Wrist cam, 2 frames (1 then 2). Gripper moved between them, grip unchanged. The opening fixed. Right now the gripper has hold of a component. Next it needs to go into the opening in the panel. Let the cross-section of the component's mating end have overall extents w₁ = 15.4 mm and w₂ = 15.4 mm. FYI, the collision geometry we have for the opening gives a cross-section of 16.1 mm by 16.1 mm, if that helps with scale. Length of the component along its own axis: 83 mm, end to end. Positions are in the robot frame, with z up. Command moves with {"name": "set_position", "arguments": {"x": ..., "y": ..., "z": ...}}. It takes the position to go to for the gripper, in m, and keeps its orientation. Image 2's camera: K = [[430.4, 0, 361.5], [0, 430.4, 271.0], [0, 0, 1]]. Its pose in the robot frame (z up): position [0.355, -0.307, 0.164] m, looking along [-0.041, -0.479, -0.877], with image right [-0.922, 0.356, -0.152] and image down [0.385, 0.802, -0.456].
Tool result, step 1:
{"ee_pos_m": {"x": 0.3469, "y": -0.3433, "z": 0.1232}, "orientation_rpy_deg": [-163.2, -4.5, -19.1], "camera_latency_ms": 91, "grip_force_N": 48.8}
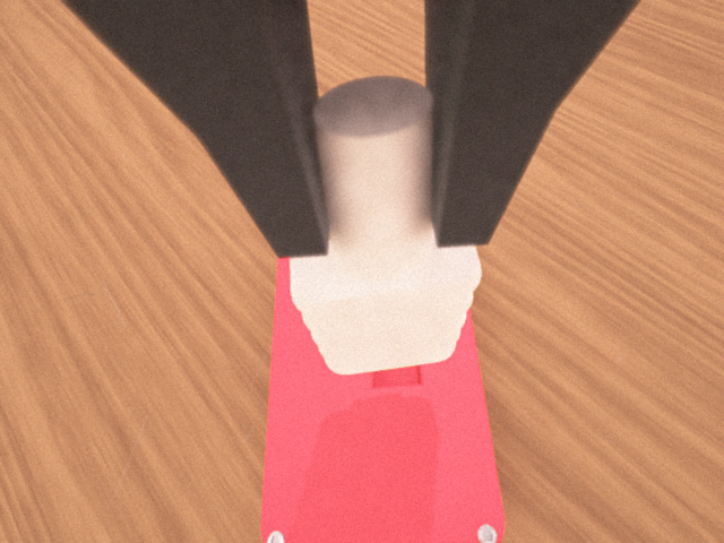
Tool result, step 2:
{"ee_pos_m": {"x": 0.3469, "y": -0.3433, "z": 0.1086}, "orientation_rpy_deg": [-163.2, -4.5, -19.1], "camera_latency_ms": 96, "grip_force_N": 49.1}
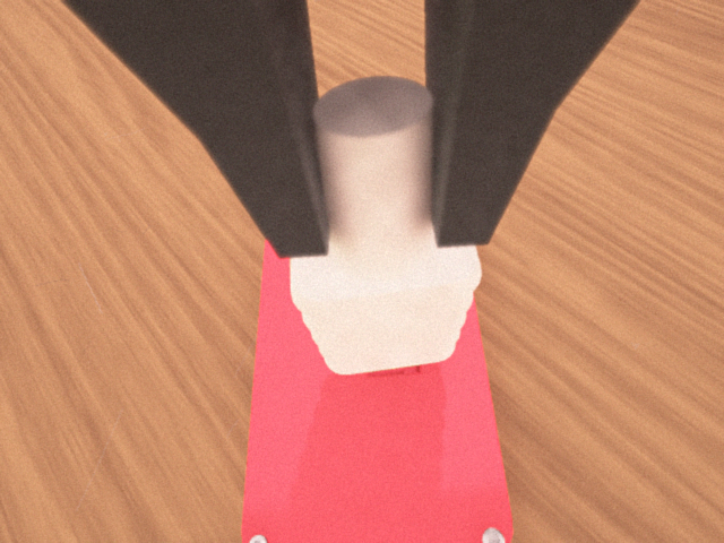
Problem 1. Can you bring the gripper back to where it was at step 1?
{"name": "set_position", "arguments": {"x": 0.3469, "y": -0.3433, "z": 0.1232}}
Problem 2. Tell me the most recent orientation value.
[-163.2, -4.5, -19.1]
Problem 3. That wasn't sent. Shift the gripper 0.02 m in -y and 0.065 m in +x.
{"name": "set_position", "arguments": {"x": 0.4119, "y": -0.3633, "z": 0.1086}}
